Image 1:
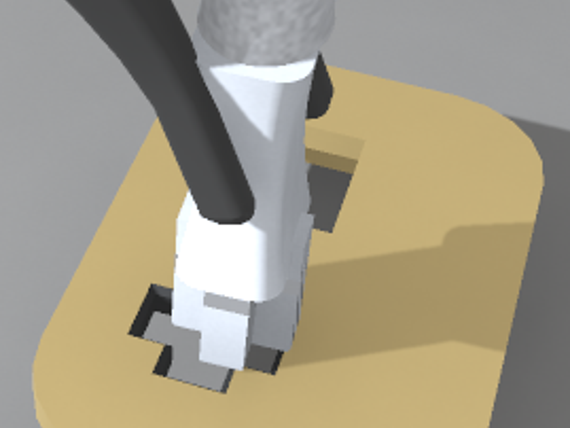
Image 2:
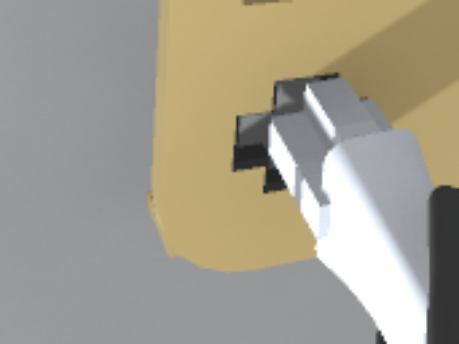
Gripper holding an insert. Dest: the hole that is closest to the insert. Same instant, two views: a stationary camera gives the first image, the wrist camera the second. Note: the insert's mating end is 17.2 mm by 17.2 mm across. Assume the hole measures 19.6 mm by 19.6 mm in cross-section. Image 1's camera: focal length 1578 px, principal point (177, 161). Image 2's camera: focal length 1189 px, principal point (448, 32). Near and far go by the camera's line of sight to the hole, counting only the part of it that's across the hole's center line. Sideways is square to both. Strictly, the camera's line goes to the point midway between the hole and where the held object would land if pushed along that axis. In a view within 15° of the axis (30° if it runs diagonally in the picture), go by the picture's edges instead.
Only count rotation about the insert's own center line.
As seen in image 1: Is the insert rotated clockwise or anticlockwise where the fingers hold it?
Anticlockwise

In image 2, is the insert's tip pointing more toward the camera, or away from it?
Away

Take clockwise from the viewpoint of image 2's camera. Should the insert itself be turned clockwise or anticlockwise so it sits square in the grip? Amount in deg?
12.3° clockwise

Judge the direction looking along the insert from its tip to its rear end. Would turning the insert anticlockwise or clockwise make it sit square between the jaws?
Anticlockwise
